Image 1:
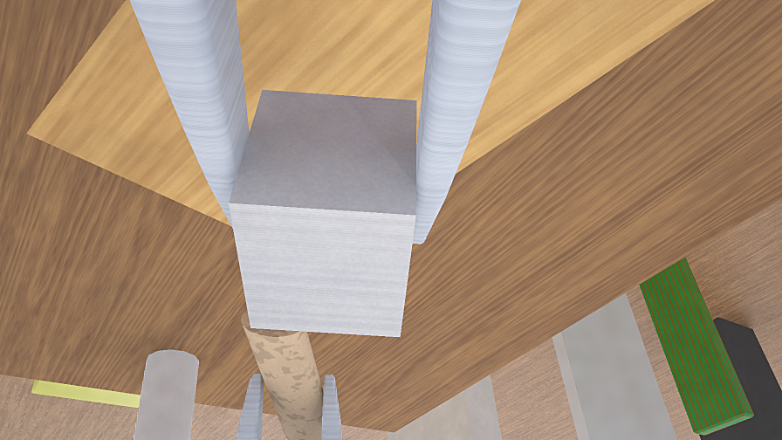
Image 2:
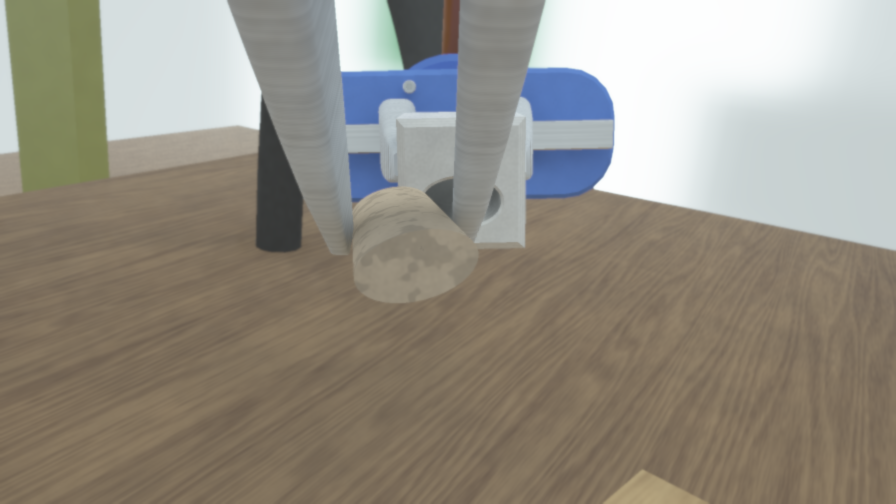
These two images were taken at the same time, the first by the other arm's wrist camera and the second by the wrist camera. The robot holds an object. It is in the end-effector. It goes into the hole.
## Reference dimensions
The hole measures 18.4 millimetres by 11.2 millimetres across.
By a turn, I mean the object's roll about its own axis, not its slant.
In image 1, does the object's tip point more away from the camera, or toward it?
Toward
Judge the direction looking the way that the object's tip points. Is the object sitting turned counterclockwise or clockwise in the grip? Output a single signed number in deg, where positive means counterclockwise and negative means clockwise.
15
